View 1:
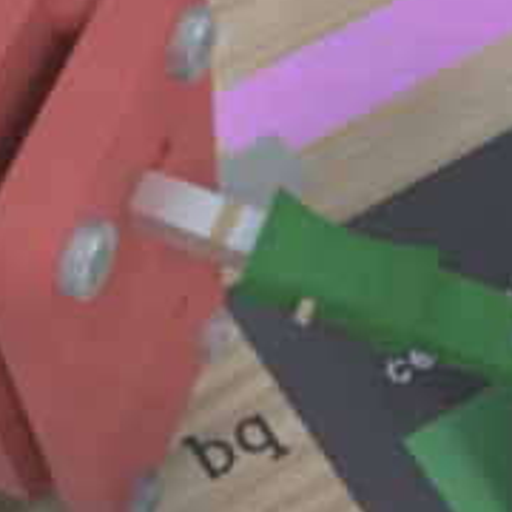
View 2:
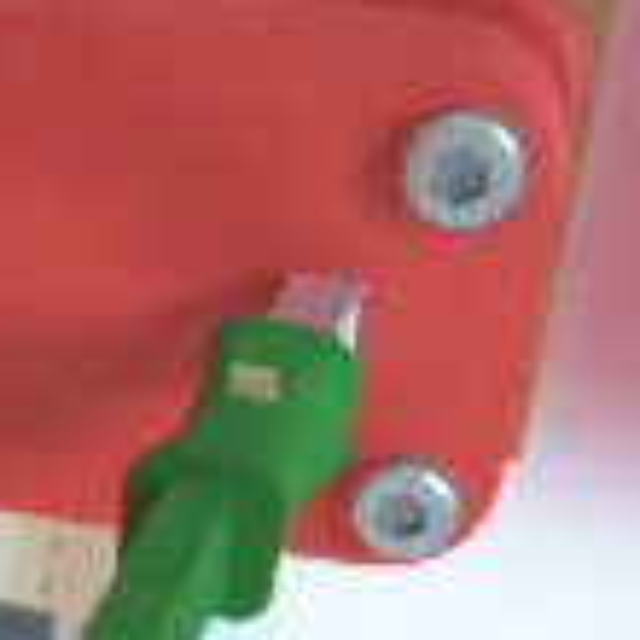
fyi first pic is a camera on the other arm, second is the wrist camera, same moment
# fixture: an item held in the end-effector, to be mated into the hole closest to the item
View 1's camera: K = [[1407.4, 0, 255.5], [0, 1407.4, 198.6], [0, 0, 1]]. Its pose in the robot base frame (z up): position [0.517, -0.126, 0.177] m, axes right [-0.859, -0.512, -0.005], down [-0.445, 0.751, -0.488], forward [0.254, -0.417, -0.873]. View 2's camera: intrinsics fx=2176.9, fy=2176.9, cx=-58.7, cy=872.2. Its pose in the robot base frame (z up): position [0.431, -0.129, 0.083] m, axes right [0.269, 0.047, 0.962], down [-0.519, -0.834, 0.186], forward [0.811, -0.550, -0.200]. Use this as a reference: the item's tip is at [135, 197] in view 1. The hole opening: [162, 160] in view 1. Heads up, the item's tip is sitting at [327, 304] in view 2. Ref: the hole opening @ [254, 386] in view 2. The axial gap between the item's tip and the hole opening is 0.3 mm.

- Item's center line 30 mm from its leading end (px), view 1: [469, 326]
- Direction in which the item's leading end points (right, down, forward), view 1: [-0.93, -0.36, 0.08]
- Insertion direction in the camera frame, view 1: [-0.93, -0.31, 0.18]
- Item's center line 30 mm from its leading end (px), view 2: [171, 586]
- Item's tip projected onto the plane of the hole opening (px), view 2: [328, 301]
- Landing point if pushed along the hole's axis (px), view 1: [131, 196]

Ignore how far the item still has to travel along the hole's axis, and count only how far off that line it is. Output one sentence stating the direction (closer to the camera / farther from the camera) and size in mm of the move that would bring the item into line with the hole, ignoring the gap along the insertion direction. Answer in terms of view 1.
Move it 6.1 mm farther from the camera.

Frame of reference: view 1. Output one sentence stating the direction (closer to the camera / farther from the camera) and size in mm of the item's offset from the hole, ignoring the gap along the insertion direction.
The item is 6.1 mm closer to the camera.

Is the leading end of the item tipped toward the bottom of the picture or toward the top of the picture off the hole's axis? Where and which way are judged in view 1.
Up

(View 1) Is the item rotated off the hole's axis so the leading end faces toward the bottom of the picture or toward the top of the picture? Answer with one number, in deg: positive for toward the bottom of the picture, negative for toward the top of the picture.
-3

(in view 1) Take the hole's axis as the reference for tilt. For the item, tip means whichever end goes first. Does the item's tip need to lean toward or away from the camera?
It needs to lean away from the camera.

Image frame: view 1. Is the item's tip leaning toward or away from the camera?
It's leaning toward the camera.

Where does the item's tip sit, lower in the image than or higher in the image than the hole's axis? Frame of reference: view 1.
Lower
